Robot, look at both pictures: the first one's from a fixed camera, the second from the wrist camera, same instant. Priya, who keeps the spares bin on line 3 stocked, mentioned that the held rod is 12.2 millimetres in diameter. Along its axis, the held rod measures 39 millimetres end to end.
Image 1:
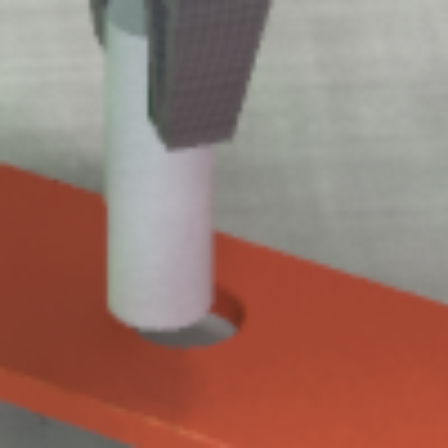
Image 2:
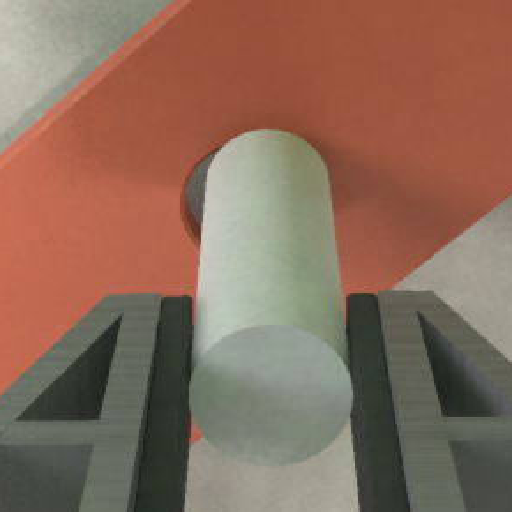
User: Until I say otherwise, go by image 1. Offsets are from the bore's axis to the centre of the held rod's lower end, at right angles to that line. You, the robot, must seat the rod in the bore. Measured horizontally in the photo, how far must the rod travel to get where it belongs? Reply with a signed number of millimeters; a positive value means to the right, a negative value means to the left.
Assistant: +3.1 mm
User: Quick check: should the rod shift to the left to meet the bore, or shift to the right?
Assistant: It should shift to the right.
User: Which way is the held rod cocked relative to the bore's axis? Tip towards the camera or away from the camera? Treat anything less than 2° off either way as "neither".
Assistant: neither
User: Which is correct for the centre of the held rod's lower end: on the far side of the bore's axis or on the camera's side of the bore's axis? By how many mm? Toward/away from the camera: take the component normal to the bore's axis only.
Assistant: Far side, 0.9 mm
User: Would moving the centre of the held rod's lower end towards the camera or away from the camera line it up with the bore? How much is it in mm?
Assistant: Towards, 0.9 mm
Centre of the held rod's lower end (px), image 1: x=159, y=299
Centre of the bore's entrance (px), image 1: x=186, y=312
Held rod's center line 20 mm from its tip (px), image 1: x=160, y=154
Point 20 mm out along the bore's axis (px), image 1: x=187, y=168
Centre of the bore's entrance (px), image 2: x=249, y=206
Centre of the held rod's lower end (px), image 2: x=267, y=186
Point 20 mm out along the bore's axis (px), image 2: x=248, y=300
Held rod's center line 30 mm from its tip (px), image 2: x=269, y=337
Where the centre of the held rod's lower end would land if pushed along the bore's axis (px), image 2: x=267, y=181
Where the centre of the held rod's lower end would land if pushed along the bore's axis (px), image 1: x=159, y=308
